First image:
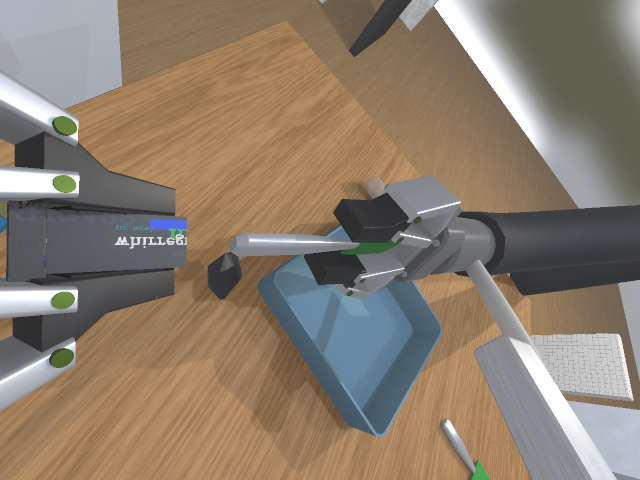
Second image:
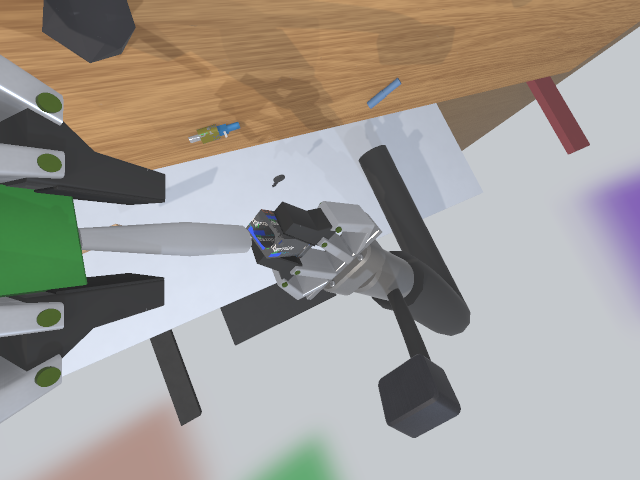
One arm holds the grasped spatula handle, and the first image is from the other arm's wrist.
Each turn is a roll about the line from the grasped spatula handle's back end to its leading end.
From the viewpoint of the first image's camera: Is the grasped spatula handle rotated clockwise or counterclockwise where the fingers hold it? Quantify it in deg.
Clockwise, 20 degrees
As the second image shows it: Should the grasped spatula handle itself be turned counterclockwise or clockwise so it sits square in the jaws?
Clockwise
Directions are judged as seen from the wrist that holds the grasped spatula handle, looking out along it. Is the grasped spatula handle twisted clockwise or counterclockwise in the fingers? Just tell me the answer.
Counterclockwise
